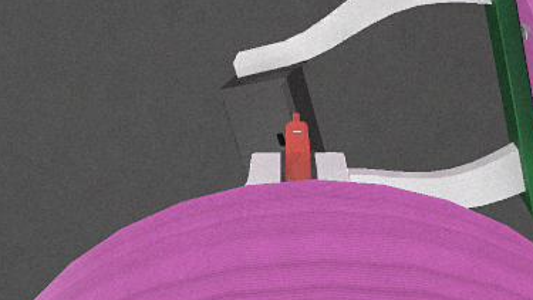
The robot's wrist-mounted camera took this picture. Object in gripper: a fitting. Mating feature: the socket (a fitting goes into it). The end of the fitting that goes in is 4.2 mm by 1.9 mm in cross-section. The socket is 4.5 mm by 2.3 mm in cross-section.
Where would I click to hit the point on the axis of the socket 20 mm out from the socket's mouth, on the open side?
(260, 168)

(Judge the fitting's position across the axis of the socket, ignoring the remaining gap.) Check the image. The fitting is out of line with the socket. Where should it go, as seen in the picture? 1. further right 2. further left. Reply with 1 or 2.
2

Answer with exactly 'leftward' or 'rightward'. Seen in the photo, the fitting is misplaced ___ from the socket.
rightward

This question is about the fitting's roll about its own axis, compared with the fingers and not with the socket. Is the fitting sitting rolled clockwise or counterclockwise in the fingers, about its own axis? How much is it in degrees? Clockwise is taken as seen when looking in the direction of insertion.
Hard to tell from this view: somewhere between 23.0° clockwise and 5.0° counterclockwise. A closer look or another angle would help.

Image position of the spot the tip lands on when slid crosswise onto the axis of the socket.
(280, 140)

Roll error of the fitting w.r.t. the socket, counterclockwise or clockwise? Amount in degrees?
Hard to tell from this view: somewhere between 28.0° clockwise and 0.0°. A closer look or another angle would help.

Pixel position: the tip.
(296, 118)

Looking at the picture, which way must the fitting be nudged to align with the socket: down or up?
Down

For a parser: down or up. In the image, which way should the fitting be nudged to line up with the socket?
down

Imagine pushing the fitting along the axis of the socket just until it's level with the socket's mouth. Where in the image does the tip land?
(296, 118)

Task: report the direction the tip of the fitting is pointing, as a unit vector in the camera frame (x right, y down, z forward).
[0.00, -0.25, 0.97]

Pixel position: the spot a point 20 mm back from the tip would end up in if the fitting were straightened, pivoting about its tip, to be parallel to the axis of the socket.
(276, 145)

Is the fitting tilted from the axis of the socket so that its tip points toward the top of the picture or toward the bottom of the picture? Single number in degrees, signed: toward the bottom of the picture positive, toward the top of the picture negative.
+4.9

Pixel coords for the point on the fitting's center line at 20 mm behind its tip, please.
(297, 141)

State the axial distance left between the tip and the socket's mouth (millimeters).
0.5

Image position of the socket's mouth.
(281, 139)
